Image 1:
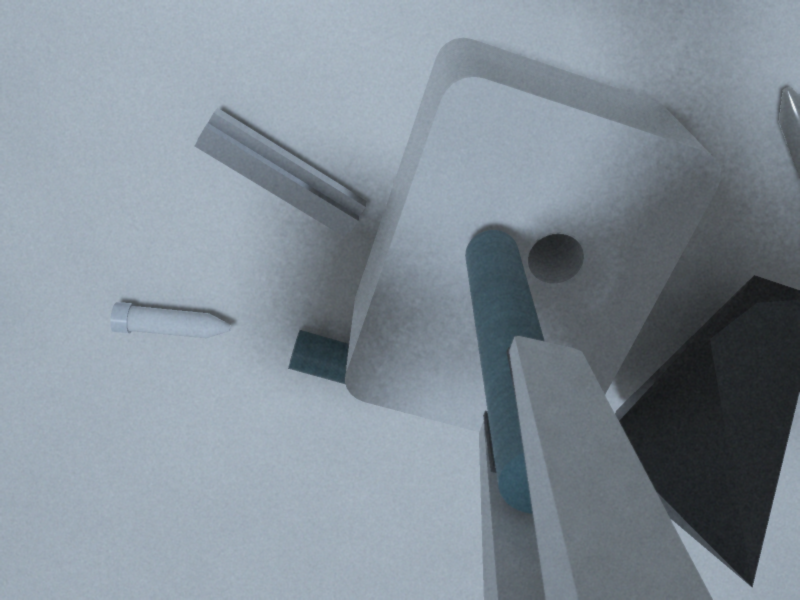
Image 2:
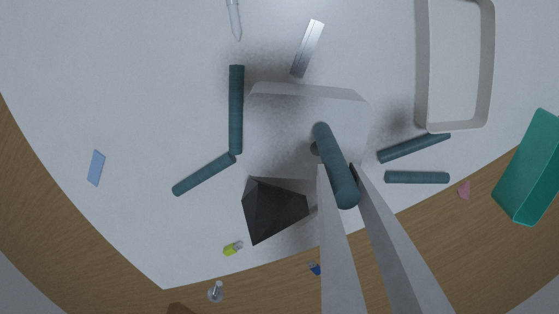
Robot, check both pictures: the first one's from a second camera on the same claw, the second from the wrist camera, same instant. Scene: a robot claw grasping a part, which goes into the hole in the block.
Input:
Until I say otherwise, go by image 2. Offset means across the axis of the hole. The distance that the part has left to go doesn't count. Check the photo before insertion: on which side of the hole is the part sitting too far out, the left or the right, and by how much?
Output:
The right, 6 mm
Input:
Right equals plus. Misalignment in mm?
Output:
6 mm
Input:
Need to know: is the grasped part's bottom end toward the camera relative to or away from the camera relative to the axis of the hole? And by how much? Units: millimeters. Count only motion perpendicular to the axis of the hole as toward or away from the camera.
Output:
toward, 18 mm
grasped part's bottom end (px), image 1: (491, 254)
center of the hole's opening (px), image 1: (556, 260)
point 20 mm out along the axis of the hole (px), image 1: (568, 295)
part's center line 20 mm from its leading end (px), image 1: (499, 289)
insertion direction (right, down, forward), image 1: [0.00, -0.48, 0.88]
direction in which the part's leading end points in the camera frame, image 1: [0.00, -0.47, 0.88]
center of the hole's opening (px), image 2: (319, 148)
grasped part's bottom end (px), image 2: (321, 130)
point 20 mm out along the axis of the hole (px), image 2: (322, 159)
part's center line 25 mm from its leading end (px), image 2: (326, 143)
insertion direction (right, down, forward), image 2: [0.02, -0.47, 0.88]
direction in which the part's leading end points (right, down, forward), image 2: [0.00, -0.47, 0.88]
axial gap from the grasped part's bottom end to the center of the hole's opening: 6 mm
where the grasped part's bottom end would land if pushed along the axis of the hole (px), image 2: (320, 127)
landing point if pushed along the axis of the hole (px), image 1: (490, 244)
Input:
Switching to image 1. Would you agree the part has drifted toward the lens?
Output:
Yes
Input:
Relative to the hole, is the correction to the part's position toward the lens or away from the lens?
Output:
Away from the lens
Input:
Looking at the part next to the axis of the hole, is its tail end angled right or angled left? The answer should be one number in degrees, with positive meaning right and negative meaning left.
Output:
0
